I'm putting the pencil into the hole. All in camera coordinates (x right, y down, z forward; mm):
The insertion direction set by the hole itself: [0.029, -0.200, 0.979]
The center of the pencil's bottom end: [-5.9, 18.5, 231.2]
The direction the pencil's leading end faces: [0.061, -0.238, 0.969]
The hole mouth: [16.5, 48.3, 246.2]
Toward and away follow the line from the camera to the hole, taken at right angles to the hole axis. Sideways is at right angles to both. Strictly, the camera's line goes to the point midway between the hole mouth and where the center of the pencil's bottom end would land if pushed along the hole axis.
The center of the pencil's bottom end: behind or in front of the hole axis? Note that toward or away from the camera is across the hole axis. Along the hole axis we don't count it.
In front
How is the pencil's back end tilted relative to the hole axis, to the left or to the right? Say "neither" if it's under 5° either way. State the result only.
neither
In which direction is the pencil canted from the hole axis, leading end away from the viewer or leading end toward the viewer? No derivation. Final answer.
Toward
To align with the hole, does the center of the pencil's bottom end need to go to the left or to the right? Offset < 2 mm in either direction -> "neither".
Right
